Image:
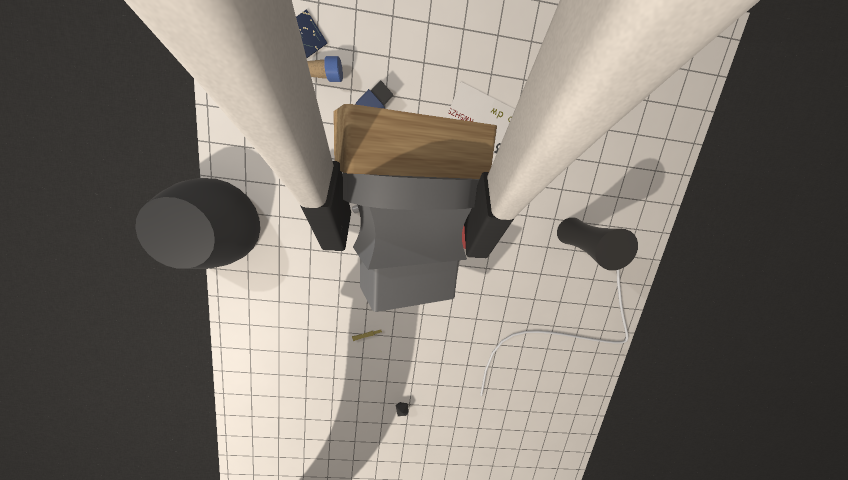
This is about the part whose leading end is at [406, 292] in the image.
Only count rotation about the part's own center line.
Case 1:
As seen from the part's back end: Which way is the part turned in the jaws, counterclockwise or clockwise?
Counterclockwise
